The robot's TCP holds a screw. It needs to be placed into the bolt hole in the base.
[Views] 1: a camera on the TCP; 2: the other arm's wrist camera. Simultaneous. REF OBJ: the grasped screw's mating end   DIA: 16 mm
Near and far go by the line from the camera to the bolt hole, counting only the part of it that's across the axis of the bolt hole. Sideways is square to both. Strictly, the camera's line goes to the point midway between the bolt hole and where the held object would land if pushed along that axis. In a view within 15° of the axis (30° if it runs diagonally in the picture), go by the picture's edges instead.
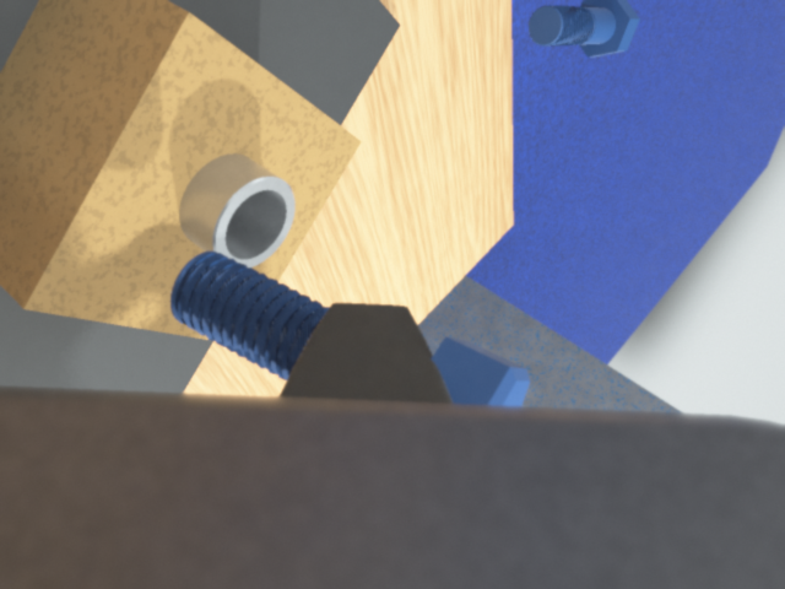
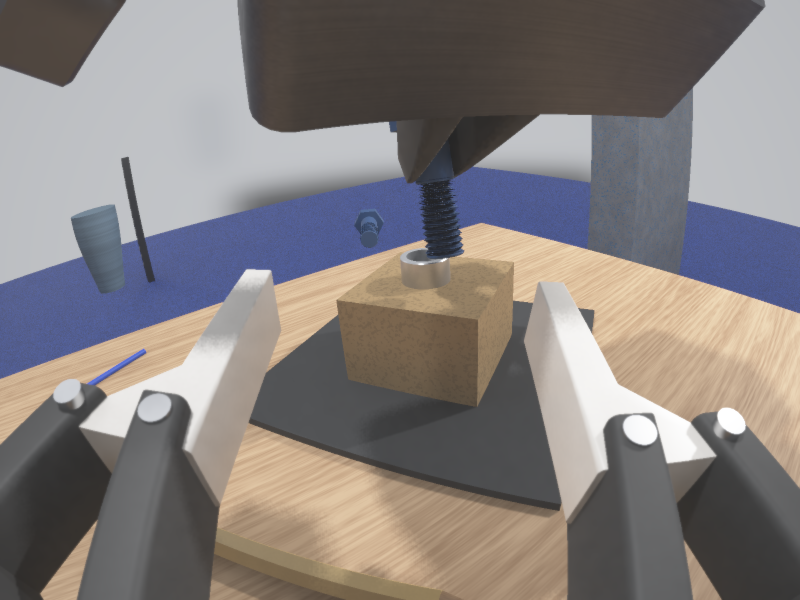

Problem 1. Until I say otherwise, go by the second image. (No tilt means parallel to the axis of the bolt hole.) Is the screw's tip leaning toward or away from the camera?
It's leaning toward the camera.
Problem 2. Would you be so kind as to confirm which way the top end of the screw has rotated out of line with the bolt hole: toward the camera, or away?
Away
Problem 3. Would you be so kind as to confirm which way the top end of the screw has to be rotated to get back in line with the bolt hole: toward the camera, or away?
Toward
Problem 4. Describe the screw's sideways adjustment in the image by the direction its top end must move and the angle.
Right, 5°
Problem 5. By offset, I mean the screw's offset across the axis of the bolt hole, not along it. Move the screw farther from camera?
Yes
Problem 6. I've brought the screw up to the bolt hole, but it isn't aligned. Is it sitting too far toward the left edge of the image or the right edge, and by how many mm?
The right edge, 8.8 mm
